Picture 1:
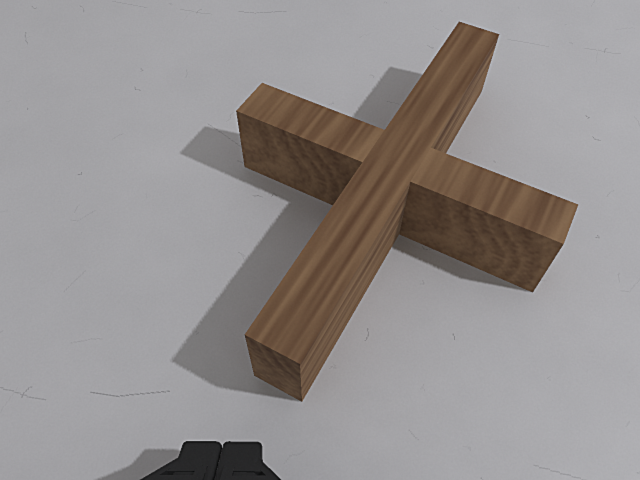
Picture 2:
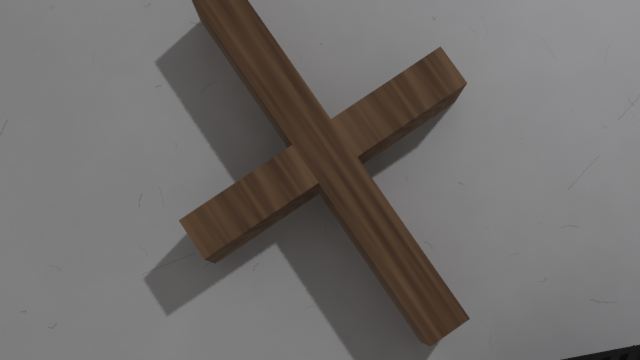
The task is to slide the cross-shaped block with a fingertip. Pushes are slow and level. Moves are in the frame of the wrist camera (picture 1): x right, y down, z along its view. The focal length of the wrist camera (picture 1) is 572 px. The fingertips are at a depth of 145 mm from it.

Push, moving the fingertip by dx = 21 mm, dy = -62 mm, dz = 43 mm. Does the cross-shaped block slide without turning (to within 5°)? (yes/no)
no

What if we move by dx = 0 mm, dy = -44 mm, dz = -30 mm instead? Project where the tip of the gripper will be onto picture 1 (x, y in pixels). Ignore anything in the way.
(198, 304)

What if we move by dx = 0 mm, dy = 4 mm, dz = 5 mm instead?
(226, 471)
